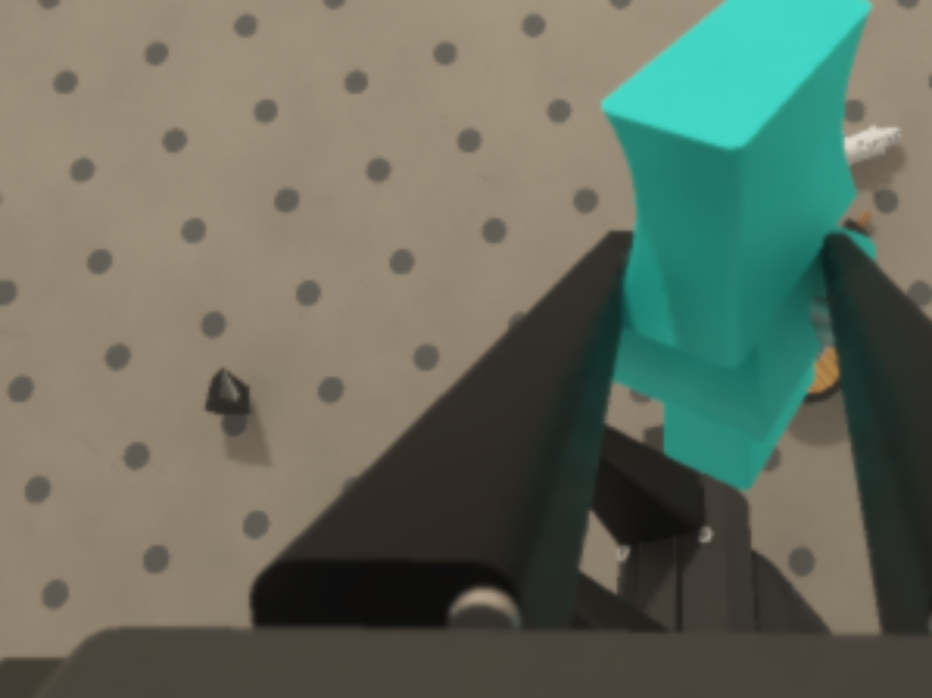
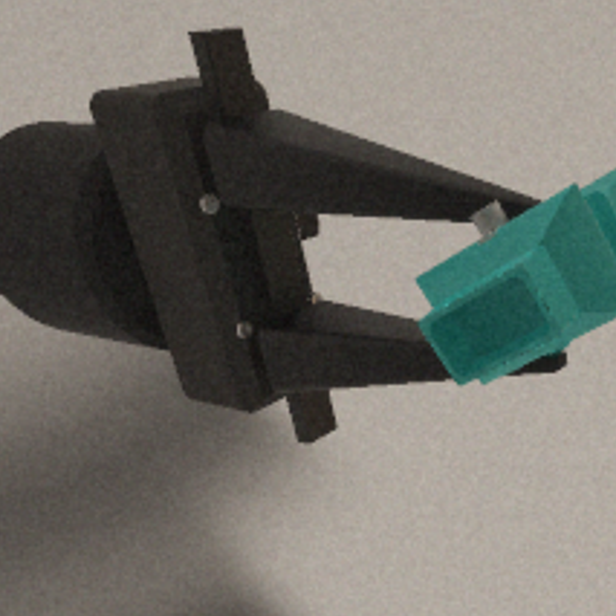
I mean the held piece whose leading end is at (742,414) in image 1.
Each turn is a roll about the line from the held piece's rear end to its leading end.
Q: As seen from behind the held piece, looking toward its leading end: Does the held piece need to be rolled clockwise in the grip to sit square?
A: No

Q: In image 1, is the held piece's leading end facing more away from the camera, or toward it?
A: Away
